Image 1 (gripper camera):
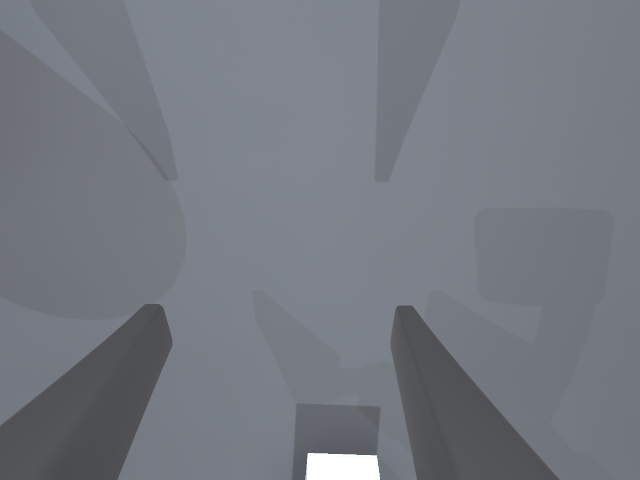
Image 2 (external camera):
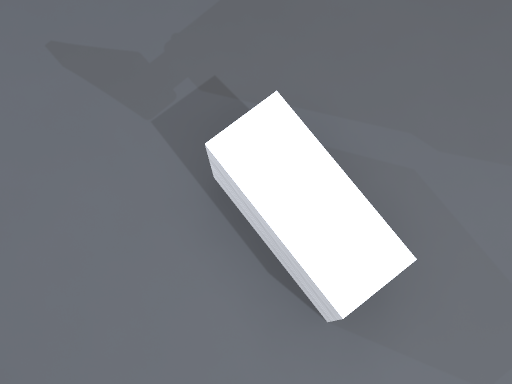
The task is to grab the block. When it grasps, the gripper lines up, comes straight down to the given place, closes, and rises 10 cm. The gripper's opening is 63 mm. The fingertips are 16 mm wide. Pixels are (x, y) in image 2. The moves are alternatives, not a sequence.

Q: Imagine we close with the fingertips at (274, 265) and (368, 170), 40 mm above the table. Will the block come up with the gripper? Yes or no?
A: Yes

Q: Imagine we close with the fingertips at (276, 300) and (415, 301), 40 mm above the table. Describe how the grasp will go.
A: It slips out as the fingers close.

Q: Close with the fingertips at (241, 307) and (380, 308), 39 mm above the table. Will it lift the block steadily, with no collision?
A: No

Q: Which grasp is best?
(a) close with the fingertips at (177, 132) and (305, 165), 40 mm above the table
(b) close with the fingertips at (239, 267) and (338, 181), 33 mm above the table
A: (b)

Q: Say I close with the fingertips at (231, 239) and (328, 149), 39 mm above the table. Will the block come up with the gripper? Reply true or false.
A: true

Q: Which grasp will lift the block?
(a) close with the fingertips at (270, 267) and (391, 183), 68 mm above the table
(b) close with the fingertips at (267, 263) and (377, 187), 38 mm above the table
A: (b)

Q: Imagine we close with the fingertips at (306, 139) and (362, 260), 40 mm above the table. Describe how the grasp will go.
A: A finger hits the block on the way in.

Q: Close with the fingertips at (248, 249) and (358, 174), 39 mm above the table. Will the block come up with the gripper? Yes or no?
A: Yes

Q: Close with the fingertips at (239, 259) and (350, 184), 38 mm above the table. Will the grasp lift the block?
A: Yes
